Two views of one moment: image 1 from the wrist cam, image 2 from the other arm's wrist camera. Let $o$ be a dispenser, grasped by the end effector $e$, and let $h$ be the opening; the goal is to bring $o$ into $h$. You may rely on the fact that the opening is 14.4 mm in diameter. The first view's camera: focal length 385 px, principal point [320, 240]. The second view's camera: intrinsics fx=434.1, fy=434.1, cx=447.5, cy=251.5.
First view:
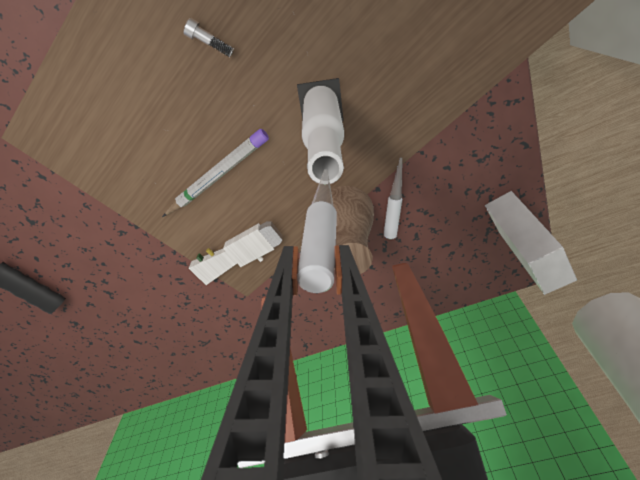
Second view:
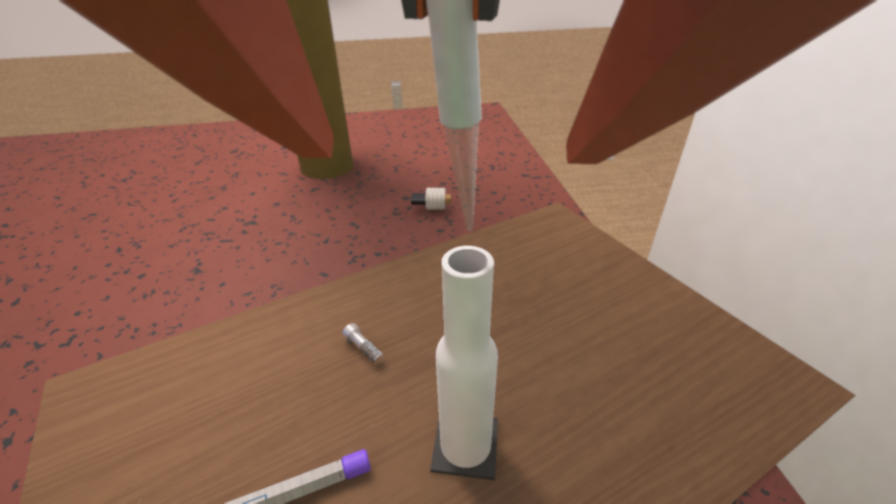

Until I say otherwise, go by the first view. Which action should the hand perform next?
Swing the dispenser's back end 4 degrees to the right, pivoting on its leading end. Shift the dispenser 3.6 mm further from the camera. Then push it straight in.
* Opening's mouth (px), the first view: [325, 168]
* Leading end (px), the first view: [325, 171]
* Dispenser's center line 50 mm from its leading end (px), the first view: [320, 229]
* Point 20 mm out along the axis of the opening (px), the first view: [326, 185]
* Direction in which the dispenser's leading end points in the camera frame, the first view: [0.06, -0.59, 0.80]
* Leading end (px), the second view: [469, 228]
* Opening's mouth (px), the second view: [467, 260]
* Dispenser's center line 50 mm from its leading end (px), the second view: [457, 81]
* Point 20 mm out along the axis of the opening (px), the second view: [468, 213]
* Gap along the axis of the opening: 11.4 mm
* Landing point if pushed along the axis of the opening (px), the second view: [469, 254]
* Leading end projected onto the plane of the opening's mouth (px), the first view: [325, 162]
